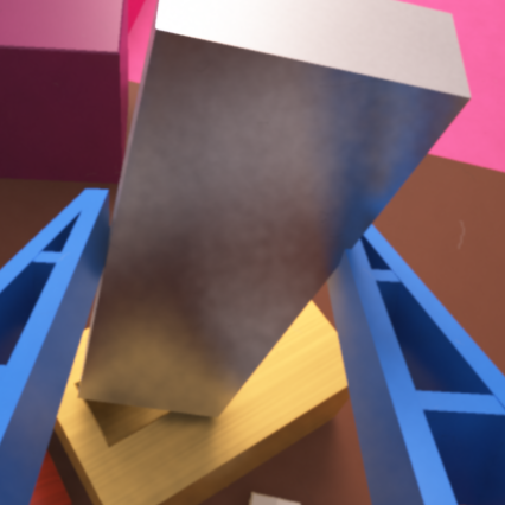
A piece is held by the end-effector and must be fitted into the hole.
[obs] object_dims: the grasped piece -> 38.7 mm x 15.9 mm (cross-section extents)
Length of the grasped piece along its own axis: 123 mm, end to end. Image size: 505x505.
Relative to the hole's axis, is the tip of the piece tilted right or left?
left
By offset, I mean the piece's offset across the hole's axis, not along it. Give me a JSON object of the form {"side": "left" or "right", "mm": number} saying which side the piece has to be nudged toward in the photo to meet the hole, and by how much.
{"side": "right", "mm": 2}
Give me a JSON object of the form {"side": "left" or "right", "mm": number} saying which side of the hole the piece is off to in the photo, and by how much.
{"side": "left", "mm": 2}
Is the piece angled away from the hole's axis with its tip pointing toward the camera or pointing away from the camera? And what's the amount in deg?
0°
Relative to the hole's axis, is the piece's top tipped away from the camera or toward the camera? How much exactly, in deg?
0°
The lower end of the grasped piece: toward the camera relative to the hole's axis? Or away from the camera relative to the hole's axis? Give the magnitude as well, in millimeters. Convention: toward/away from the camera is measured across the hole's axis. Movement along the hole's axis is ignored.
toward, 3 mm
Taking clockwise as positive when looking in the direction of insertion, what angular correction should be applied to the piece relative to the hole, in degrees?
-36°
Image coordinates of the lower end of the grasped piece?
(151, 380)
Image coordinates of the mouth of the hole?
(159, 377)
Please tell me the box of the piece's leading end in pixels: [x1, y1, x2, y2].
[77, 343, 220, 417]
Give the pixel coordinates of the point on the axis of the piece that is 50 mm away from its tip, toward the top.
(190, 296)
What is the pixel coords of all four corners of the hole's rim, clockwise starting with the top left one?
(76, 384), (203, 317), (239, 369), (109, 444)
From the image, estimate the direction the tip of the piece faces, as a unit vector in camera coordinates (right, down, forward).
[-0.21, 0.52, 0.83]
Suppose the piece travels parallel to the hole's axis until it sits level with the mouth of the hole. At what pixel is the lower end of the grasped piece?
(151, 387)
